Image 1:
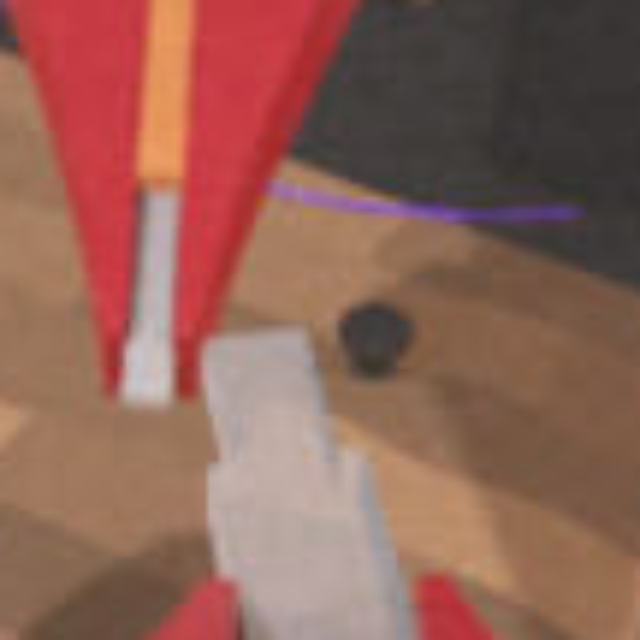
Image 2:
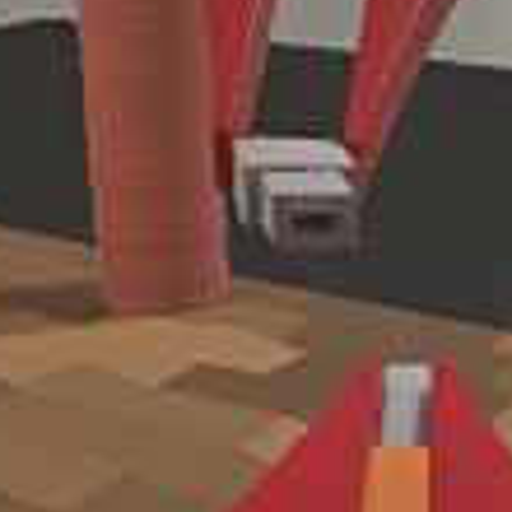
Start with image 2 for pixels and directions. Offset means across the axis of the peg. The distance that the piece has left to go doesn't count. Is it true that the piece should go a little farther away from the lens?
Yes
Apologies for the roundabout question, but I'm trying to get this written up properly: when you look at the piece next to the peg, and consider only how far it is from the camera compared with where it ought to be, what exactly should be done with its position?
Move it farther from the camera
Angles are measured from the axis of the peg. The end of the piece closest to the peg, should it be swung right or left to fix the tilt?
It should be swung left.
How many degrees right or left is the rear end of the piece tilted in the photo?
11° left.
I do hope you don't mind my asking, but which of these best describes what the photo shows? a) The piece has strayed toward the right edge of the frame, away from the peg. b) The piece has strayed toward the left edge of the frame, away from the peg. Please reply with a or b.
b
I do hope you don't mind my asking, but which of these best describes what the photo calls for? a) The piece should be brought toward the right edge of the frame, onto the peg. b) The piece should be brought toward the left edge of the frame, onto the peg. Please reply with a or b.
a
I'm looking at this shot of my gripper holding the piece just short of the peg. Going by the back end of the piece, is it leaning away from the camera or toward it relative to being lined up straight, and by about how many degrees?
Away from the camera, 3°
